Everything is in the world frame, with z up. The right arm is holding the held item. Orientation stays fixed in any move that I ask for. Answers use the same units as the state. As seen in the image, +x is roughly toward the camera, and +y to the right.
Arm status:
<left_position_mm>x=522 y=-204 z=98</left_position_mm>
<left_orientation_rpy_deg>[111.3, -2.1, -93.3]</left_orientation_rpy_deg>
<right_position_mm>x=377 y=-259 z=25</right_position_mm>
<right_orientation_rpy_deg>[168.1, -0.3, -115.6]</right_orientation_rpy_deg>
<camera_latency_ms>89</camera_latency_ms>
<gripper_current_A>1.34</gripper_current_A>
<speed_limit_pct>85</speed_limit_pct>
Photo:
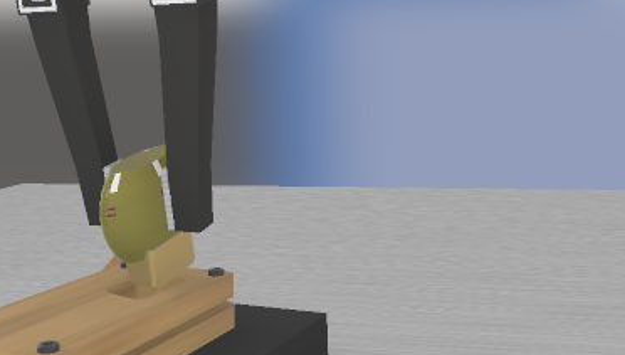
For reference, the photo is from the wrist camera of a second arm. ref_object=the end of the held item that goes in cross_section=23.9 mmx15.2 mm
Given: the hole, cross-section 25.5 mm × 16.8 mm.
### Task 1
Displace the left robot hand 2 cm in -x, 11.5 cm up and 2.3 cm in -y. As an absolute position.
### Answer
x=502 y=-227 z=213
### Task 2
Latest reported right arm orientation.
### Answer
[168.1, -0.3, -115.6]
